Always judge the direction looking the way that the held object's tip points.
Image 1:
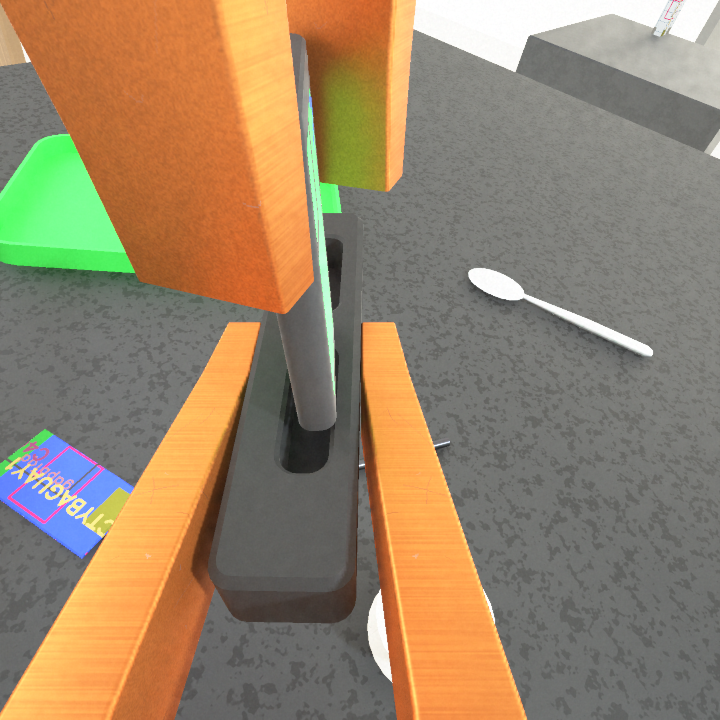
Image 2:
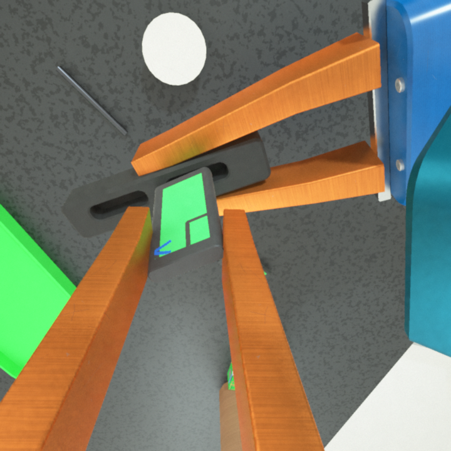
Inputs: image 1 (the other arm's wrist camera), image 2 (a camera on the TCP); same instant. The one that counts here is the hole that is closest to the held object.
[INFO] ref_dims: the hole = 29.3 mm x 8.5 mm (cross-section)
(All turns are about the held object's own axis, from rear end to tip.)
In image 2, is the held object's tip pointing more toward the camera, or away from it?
Away
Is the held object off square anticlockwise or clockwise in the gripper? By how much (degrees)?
Anticlockwise, 24°
